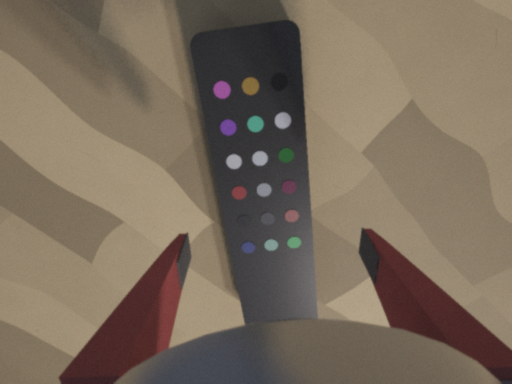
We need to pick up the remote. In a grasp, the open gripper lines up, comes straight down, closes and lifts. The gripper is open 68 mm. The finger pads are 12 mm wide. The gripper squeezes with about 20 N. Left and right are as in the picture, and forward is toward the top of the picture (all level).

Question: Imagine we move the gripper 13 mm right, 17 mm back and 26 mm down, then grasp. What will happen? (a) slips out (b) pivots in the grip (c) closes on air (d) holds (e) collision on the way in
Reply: c

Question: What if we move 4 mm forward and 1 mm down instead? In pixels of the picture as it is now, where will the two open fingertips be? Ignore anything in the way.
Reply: (189, 236) and (360, 231)

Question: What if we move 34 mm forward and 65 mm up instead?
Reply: (105, 299) and (498, 289)

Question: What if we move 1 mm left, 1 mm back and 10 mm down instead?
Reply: (191, 233) and (349, 229)

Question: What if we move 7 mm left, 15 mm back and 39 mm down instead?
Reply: (192, 225) and (321, 222)
